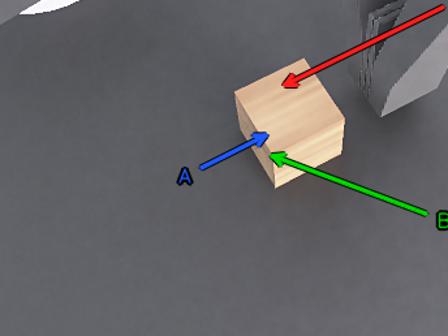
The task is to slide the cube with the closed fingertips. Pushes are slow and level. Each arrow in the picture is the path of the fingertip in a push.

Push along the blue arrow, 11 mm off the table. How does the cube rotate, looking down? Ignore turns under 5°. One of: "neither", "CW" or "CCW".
neither
